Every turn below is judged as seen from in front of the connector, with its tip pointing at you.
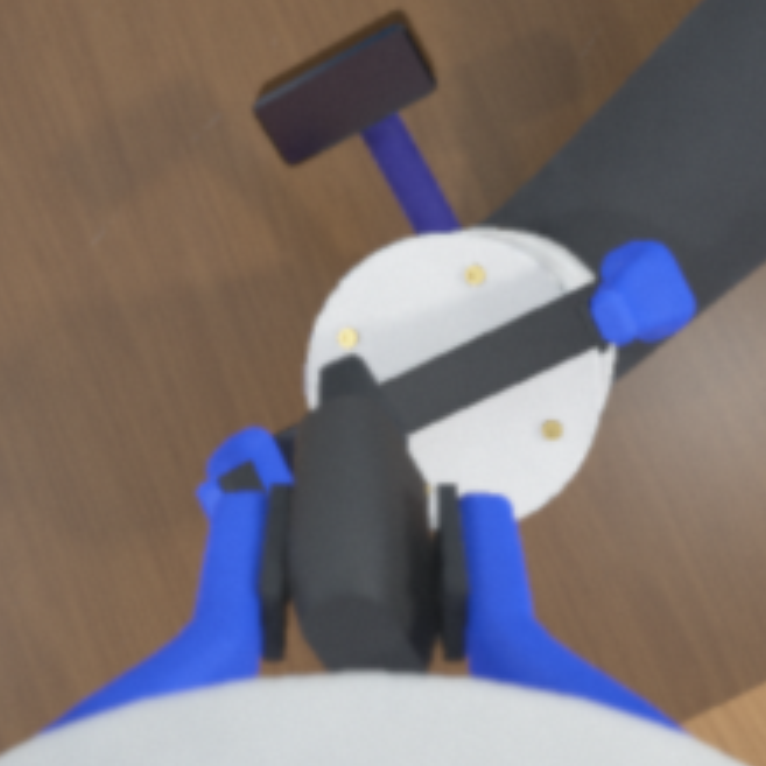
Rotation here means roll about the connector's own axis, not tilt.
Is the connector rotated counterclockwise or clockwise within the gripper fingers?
Clockwise
